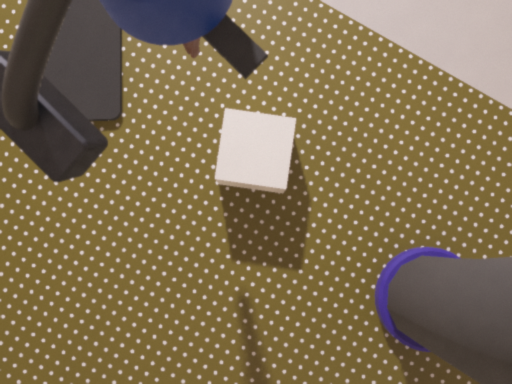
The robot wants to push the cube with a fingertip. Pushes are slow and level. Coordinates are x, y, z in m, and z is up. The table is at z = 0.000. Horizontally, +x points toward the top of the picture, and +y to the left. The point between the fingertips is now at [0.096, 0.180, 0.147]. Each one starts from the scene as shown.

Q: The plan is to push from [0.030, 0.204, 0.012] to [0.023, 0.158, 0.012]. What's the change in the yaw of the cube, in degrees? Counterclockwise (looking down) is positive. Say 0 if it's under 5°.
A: 19

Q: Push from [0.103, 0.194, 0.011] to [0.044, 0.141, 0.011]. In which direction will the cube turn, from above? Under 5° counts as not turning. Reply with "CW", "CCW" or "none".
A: CW

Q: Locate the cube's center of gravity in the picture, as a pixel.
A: [255, 152]

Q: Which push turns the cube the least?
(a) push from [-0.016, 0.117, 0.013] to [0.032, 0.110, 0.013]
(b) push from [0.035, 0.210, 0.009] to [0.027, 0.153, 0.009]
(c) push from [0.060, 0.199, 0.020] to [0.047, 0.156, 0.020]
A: (c)

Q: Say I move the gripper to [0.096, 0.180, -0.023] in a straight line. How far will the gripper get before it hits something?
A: About 0.148 m
